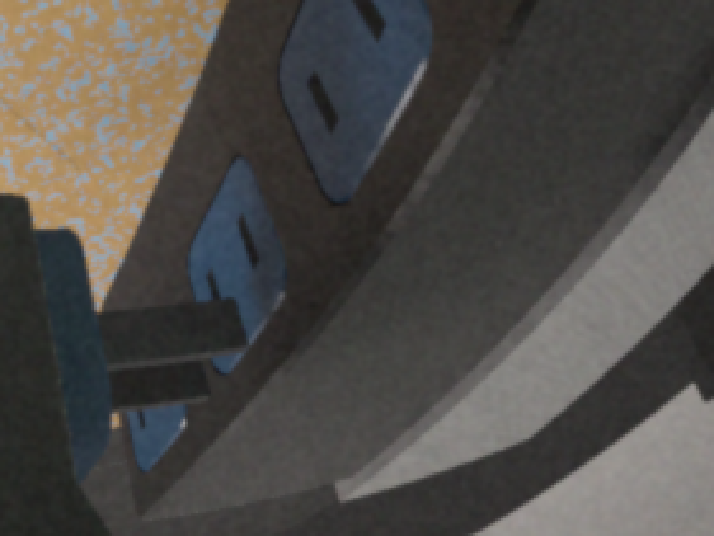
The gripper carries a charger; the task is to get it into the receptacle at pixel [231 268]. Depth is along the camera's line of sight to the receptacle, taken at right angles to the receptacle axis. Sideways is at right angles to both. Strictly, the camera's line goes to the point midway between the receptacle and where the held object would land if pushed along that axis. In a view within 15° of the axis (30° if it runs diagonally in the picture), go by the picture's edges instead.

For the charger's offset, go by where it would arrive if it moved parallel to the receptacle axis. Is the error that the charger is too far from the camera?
No
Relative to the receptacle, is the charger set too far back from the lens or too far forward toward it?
Too far forward toward the lens, 10.1 mm.
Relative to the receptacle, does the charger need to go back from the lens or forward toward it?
Back from the lens, 10.1 mm.
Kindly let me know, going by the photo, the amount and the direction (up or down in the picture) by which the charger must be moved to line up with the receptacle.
Up, 9.9 mm
